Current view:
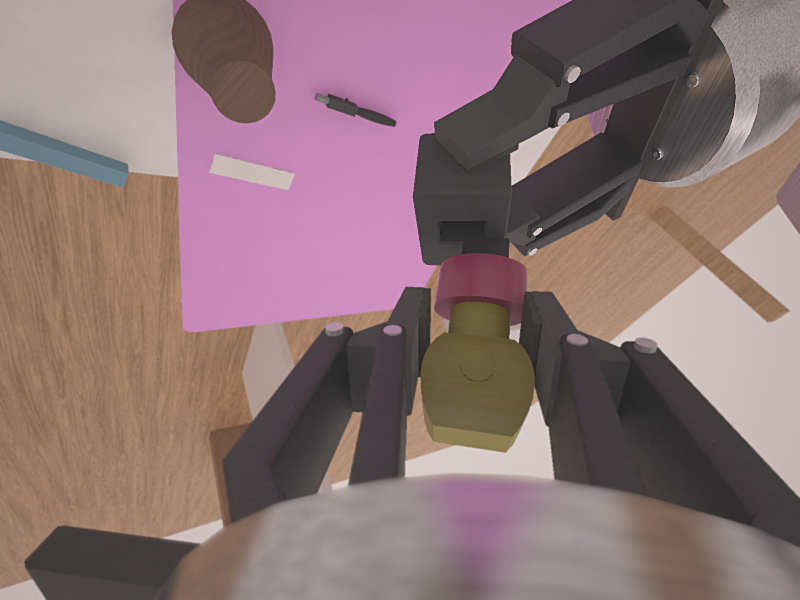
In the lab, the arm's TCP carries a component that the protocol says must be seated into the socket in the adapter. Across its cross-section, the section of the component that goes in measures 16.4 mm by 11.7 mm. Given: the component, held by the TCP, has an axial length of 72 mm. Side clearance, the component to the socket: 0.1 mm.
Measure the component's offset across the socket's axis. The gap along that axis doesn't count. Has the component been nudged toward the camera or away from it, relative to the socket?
Away from it
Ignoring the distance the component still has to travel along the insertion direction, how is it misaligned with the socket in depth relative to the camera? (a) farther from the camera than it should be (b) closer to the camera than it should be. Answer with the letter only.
a
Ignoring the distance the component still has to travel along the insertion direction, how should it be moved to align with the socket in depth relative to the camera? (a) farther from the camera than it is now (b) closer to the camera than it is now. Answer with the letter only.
b
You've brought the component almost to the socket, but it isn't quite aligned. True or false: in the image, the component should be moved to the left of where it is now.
True
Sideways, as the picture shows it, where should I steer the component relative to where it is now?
Further left
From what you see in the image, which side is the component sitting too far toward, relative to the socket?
The right
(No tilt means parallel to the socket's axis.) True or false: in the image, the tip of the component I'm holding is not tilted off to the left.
True
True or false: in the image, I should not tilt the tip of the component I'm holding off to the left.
False
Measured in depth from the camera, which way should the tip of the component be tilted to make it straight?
Toward the camera
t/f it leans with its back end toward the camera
true
